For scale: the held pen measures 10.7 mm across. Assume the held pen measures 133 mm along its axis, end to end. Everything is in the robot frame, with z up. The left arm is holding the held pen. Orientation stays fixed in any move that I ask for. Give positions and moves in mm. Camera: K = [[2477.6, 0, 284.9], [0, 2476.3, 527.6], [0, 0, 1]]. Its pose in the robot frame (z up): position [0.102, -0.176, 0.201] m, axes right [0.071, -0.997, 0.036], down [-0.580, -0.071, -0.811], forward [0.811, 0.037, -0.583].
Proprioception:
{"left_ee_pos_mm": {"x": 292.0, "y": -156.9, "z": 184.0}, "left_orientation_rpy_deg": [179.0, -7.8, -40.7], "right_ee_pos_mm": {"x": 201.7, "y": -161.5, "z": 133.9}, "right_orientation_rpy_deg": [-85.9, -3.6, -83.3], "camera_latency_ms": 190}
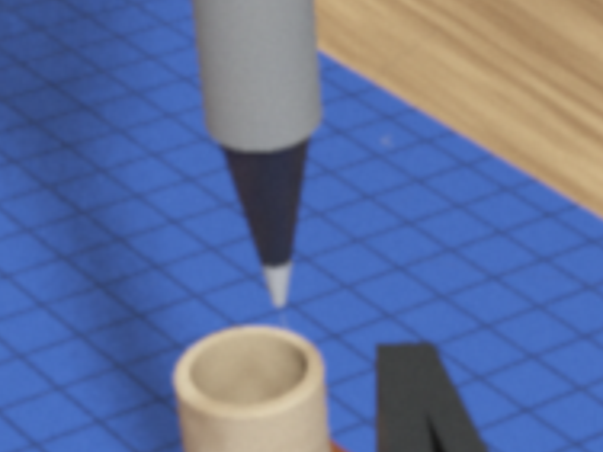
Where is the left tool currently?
{"x": 292.0, "y": -156.9, "z": 184.0}
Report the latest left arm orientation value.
[179.0, -7.8, -40.7]
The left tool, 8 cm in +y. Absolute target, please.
{"x": 292.0, "y": -76.9, "z": 184.0}
